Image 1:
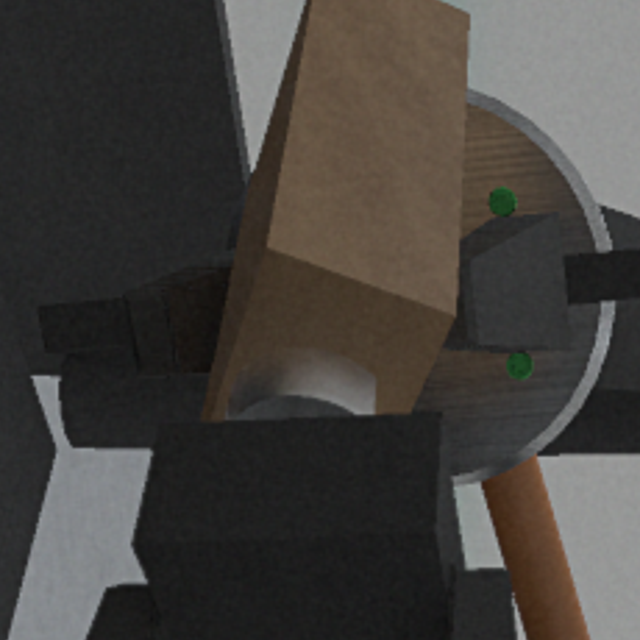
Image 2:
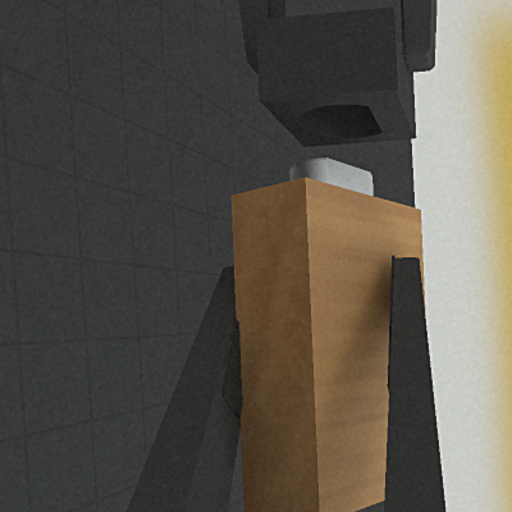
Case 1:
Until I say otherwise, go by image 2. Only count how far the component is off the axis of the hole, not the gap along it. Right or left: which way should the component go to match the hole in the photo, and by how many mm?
Right, 3.5 mm
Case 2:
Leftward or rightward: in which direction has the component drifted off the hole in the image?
Leftward
